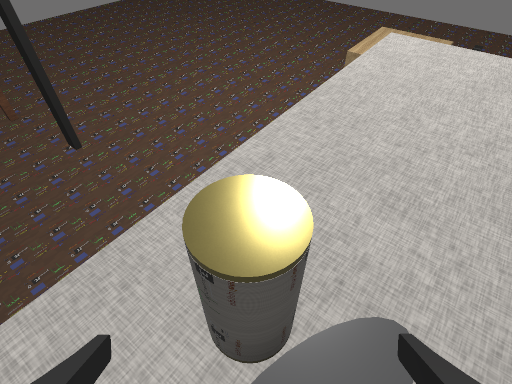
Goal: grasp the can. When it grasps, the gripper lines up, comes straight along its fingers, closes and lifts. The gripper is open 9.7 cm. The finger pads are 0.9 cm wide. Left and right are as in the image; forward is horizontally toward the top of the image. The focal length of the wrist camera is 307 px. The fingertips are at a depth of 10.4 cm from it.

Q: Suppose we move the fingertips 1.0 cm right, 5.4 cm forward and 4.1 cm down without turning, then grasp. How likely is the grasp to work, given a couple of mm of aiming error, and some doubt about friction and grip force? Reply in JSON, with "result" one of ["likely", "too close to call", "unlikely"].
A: {"result": "likely"}

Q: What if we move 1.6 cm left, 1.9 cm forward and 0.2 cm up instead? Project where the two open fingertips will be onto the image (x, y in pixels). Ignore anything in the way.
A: (83, 291) and (342, 290)

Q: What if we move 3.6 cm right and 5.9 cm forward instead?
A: (228, 212) and (432, 212)

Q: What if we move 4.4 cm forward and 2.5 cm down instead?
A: (157, 269) and (352, 268)

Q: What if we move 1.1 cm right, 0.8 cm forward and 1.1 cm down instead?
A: (156, 333) and (409, 332)

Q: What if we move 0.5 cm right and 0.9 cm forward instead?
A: (131, 320) and (402, 319)

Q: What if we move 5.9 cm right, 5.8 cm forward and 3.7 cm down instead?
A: (274, 258) and (448, 257)

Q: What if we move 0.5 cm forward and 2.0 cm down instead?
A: (132, 349) and (377, 348)
